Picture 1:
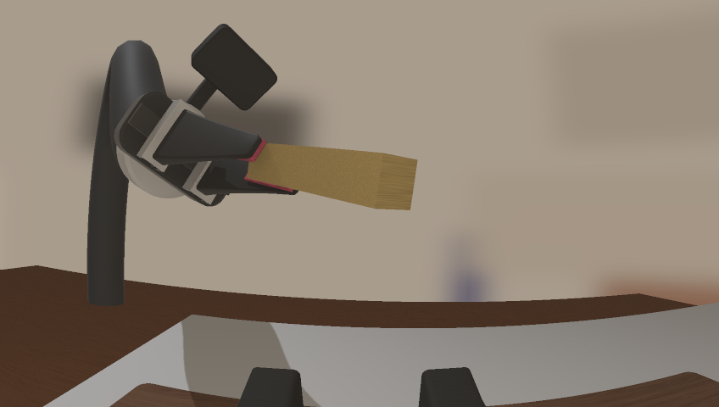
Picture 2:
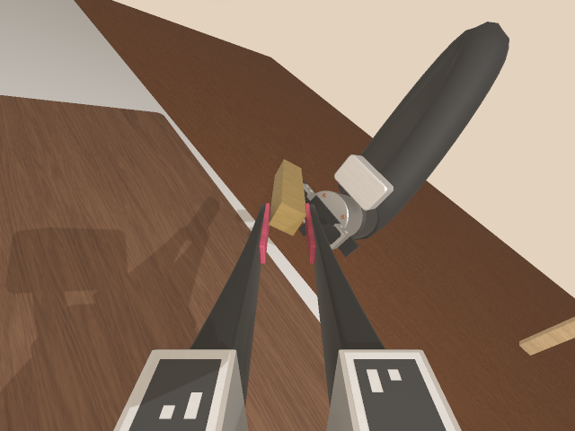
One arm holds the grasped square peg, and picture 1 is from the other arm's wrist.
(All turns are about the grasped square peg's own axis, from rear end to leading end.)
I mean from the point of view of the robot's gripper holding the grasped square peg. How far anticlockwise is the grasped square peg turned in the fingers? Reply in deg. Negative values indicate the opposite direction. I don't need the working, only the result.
-28
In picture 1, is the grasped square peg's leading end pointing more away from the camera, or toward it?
toward
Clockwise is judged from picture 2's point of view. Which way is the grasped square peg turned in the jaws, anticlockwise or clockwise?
clockwise
